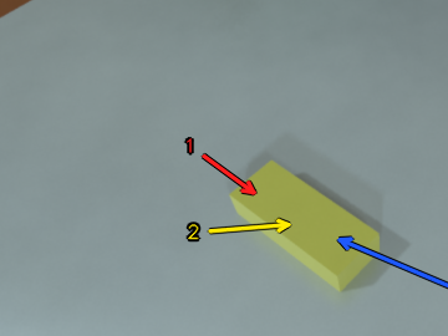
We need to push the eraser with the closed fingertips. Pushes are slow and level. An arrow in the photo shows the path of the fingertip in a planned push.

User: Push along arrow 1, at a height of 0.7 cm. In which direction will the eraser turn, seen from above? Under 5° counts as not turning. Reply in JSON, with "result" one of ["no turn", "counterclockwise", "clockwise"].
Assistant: {"result": "no turn"}
